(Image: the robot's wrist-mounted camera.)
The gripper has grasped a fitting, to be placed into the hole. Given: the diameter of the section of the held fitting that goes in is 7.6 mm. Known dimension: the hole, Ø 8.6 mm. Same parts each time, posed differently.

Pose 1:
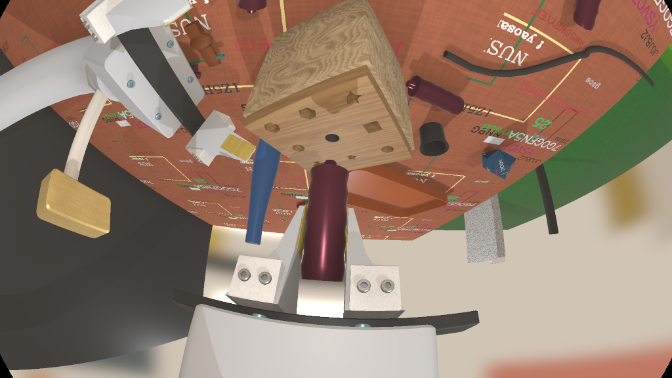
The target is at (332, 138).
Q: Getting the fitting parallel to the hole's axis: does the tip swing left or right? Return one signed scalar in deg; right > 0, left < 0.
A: 0
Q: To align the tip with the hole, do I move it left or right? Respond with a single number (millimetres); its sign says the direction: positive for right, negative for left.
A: 0
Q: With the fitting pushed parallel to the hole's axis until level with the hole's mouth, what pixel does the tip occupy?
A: (332, 138)

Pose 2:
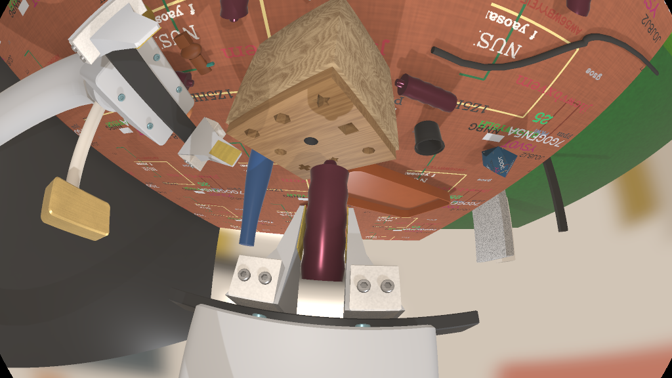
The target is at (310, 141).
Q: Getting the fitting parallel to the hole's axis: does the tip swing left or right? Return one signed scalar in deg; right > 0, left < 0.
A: 0
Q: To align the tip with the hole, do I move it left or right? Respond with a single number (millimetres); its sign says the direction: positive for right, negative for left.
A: -12
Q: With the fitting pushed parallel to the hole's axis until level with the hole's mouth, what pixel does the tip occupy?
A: (332, 141)

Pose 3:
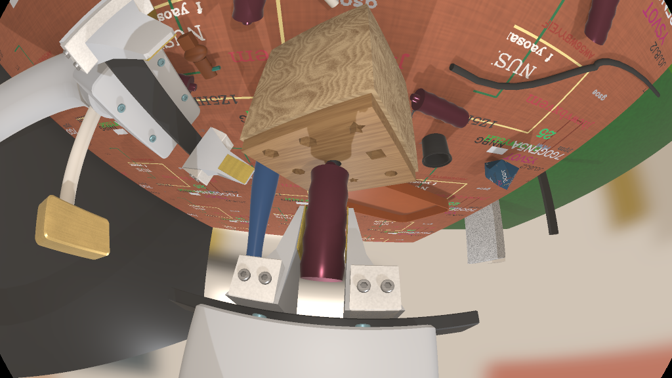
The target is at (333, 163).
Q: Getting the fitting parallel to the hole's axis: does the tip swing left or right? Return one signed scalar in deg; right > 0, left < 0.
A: -1
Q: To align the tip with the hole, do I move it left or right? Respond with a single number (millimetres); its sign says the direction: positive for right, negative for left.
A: +2
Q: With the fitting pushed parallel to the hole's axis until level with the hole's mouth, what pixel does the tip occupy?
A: (330, 164)

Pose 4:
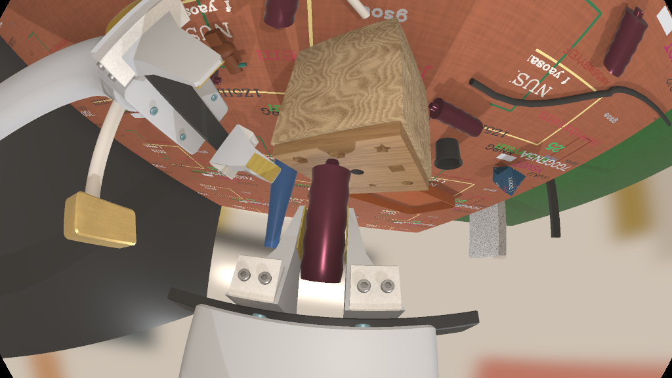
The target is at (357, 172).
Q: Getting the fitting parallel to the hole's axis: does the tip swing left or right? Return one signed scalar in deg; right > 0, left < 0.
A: +2
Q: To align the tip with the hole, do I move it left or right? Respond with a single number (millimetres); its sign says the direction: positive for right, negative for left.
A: +15
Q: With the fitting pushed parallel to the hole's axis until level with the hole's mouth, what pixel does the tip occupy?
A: (333, 156)

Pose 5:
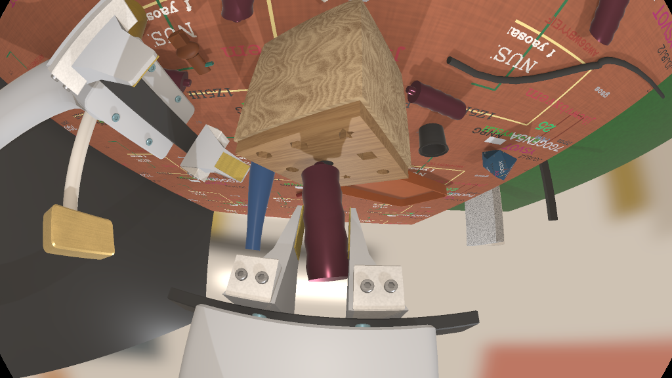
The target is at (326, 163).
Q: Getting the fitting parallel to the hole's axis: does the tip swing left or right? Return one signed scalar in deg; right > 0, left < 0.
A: +8
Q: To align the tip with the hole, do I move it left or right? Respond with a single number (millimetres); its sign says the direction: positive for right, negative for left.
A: +4
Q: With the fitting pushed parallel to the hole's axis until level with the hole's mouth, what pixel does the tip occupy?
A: (319, 162)

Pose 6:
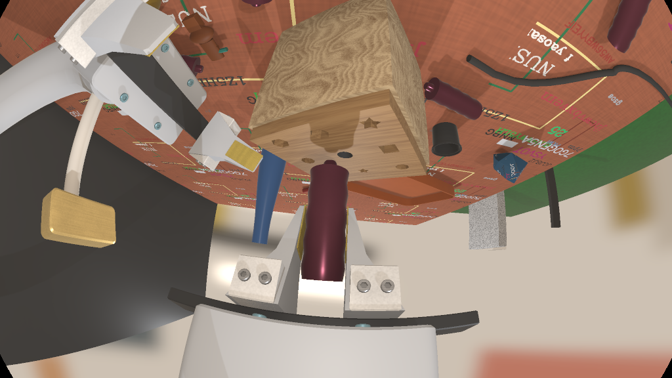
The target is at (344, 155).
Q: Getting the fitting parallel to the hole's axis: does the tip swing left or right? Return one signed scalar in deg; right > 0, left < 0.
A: +2
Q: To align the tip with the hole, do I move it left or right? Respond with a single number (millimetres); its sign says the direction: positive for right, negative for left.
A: +8
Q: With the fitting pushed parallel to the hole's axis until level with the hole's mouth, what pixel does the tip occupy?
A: (331, 155)

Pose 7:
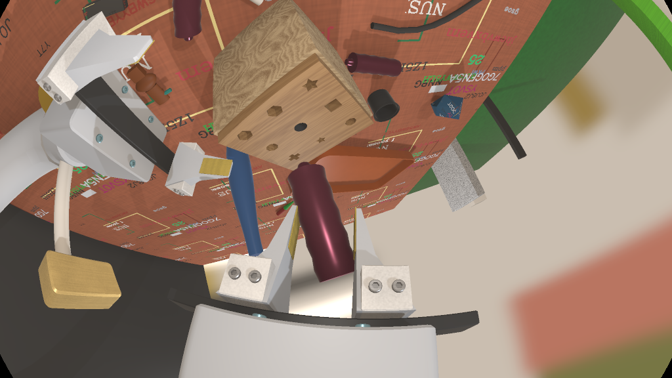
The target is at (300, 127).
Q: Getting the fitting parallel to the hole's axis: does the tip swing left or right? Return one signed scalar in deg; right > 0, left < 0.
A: 0
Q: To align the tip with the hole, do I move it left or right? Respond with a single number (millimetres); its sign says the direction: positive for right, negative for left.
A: +5
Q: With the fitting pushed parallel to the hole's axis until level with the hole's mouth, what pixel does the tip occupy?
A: (291, 124)

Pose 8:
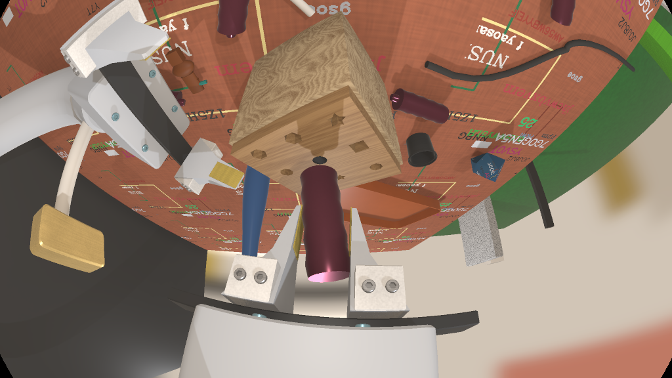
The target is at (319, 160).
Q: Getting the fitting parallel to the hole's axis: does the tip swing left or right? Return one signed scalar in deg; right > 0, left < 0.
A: +5
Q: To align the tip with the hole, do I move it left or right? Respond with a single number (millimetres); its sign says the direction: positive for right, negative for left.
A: +1
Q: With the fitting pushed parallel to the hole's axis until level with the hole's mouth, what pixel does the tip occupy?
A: (318, 161)
